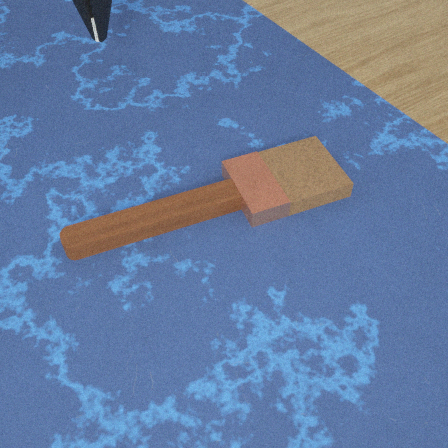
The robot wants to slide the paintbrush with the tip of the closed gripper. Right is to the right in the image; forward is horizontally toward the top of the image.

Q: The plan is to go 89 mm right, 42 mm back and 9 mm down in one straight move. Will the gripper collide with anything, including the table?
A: No.
